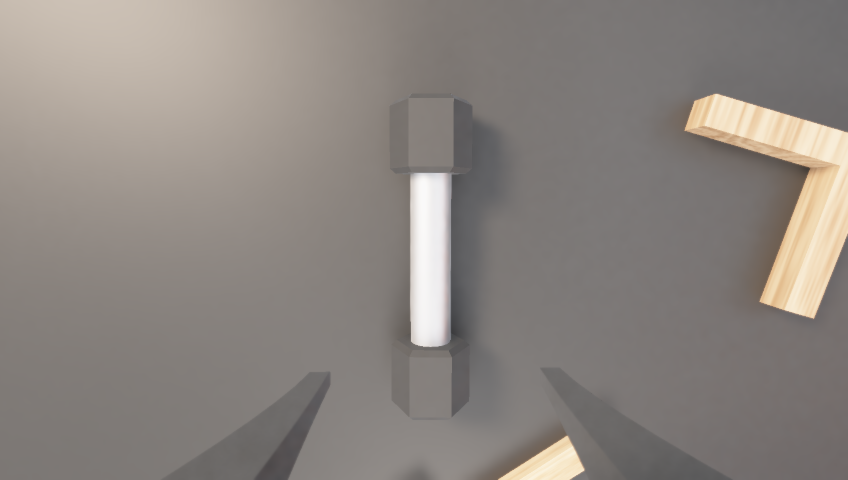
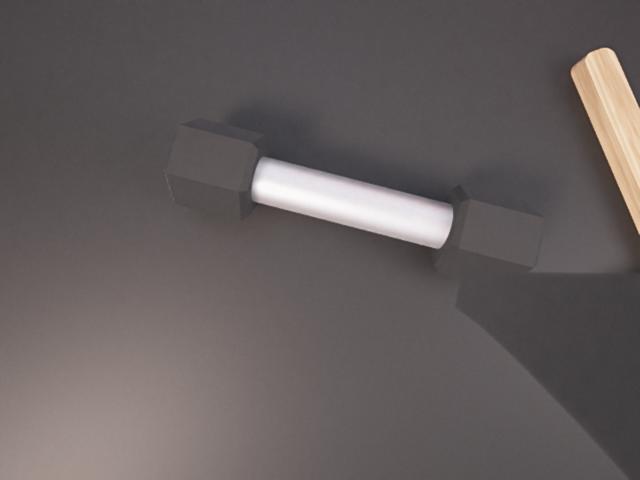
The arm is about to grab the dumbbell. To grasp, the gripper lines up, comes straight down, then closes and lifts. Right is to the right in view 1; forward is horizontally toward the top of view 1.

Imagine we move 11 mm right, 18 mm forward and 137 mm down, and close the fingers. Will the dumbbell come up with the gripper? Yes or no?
Yes

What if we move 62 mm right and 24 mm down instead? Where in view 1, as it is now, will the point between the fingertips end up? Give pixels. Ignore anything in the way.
(608, 348)

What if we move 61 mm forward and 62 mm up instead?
(439, 154)

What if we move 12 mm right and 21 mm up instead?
(483, 408)

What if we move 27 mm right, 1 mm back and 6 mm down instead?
(518, 371)

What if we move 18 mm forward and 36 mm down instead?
(433, 289)

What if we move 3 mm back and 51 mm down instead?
(433, 330)

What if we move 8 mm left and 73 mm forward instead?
(405, 130)
